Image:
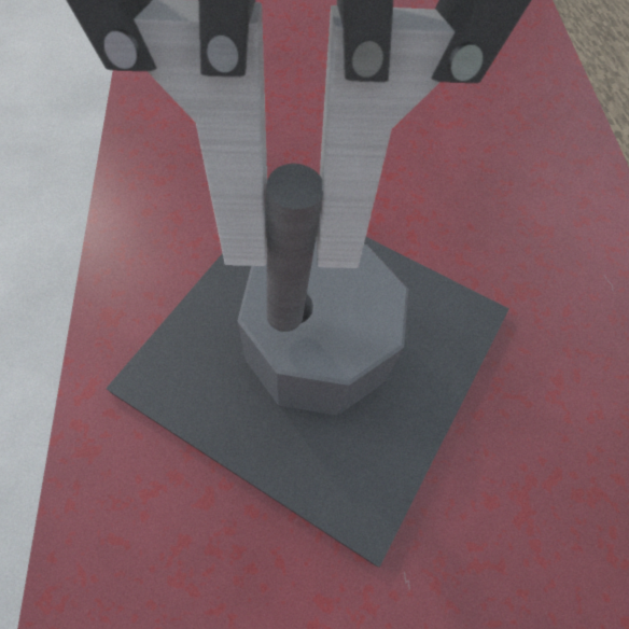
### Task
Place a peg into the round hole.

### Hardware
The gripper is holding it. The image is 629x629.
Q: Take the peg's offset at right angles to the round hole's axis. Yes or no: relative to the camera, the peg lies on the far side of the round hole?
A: No
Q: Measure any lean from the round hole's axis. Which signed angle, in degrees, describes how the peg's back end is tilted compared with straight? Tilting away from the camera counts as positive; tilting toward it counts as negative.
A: -2.5°
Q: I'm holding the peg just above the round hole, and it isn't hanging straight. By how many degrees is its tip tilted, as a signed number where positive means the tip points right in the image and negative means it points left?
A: -2.6°
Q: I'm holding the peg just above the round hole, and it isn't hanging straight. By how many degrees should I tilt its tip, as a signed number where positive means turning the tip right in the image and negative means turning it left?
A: 2.6°
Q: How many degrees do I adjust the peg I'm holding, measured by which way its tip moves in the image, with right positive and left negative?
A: 2.6°
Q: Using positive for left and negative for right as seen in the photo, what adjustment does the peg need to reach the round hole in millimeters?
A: -2 mm
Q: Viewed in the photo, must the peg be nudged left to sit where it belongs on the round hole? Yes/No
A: No
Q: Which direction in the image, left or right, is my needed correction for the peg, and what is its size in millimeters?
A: Right, 2 mm
